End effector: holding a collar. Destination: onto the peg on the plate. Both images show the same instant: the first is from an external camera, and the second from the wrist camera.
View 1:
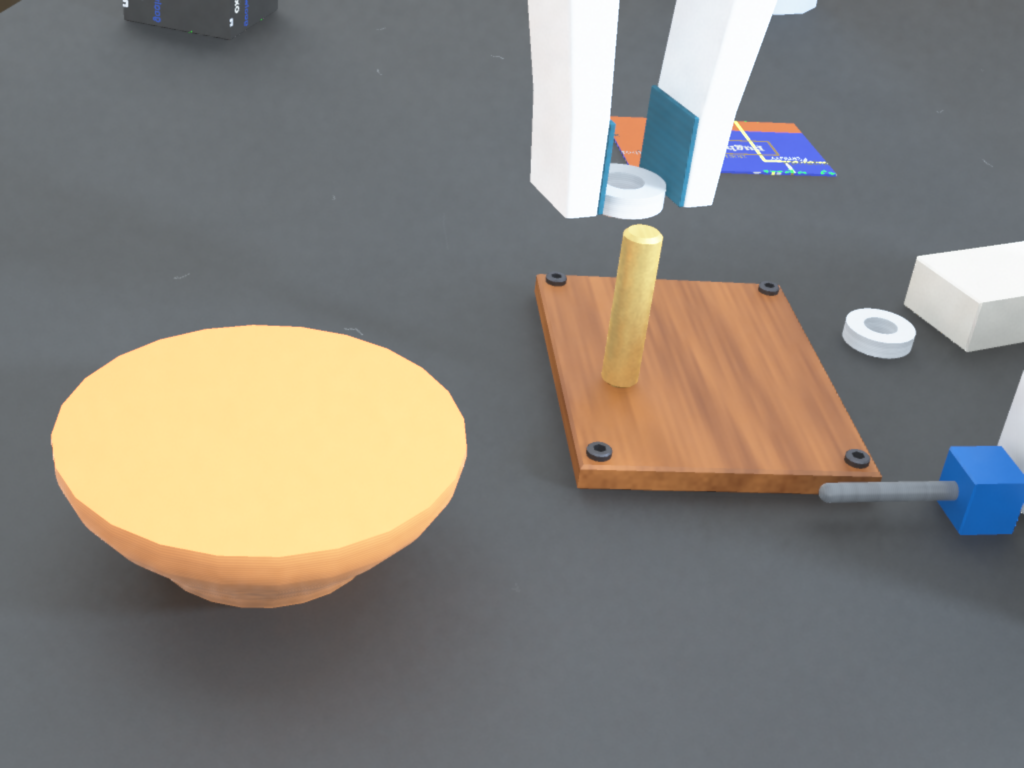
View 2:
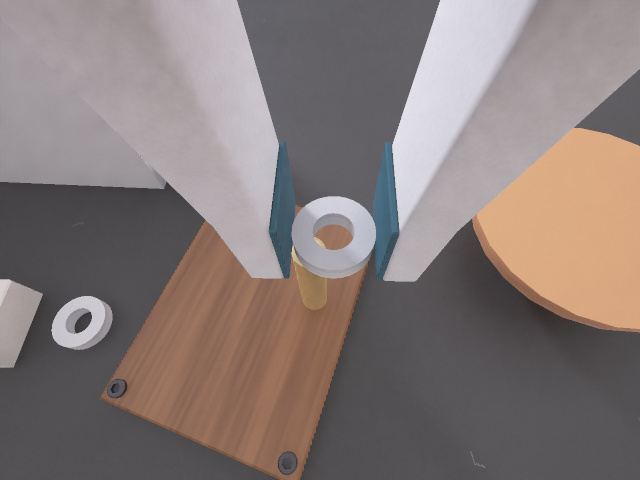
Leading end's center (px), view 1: (620, 201)
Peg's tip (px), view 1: (643, 231)
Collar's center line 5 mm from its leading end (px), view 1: (623, 183)
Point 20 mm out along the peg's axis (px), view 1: (655, 160)
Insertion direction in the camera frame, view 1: [-0.10, 0.84, 0.53]
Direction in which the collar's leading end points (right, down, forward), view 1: [-0.10, 0.84, 0.53]
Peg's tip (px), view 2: (308, 249)
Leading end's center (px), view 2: (333, 241)
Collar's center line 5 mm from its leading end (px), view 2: (333, 232)
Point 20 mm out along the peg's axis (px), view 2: (303, 213)
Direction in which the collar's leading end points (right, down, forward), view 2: [0.03, 0.46, 0.89]
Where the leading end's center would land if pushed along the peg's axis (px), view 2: (333, 254)
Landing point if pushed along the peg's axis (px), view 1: (616, 231)

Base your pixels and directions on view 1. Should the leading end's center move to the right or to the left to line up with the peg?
Right

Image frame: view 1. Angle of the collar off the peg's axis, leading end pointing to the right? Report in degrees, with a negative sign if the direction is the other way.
0.0

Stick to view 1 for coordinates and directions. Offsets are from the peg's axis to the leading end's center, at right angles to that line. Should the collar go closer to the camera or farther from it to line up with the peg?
Farther

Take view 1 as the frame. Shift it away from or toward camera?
Away
